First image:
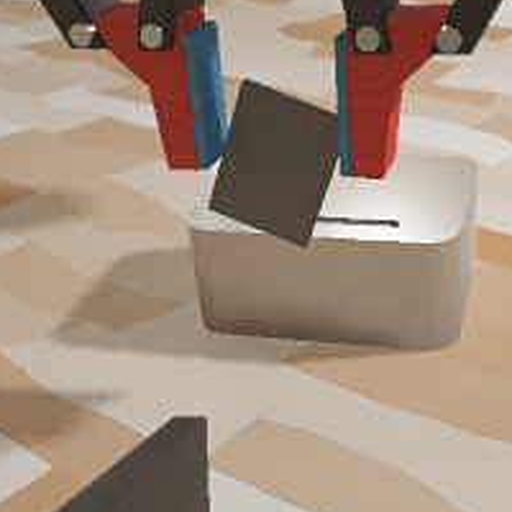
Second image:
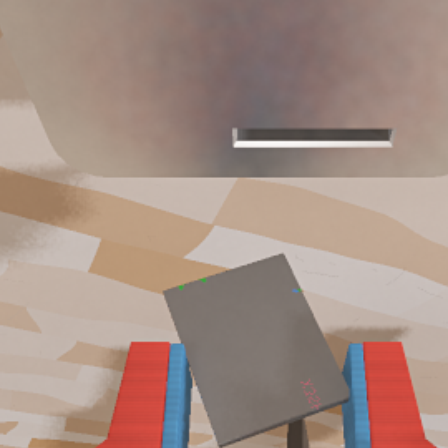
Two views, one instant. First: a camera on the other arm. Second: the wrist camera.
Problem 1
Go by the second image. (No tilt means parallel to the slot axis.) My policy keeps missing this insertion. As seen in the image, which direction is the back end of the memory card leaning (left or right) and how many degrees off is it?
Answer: Right, 21 degrees
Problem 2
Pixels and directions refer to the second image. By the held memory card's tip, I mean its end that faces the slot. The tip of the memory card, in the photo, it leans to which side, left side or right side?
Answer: left
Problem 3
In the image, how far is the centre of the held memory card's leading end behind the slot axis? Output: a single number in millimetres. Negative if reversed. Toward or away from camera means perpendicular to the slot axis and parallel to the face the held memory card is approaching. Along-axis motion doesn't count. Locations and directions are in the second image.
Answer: +24.1
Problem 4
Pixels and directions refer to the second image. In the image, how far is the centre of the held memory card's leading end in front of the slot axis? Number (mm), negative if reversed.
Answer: -24.1
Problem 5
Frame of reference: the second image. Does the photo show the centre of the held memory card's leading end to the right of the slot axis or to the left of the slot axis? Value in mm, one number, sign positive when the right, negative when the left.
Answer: -15.4
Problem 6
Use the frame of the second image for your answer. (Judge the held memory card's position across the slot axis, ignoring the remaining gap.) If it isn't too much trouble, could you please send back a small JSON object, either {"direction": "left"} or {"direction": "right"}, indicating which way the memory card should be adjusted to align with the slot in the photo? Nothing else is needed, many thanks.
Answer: {"direction": "right"}
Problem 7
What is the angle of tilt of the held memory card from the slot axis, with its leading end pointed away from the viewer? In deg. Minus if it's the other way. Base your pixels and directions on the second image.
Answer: +1
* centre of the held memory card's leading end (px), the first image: (258, 227)
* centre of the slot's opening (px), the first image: (349, 221)
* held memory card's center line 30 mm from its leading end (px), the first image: (294, 108)
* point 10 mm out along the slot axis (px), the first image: (347, 184)
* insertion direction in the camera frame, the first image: [0.05, 0.84, 0.54]
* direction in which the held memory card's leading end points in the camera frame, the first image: [-0.30, 0.77, 0.56]
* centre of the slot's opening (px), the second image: (313, 137)
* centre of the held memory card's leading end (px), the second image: (224, 274)
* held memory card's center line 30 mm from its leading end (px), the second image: (282, 412)
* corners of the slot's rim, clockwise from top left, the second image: (235, 131), (392, 131), (389, 144), (236, 144)
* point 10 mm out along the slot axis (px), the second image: (315, 187)
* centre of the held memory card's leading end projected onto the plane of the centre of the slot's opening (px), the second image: (225, 233)
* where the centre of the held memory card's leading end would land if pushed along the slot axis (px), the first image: (262, 264)
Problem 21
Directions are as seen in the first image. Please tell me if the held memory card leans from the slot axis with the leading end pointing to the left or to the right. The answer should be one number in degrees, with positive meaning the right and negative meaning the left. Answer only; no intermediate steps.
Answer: -20
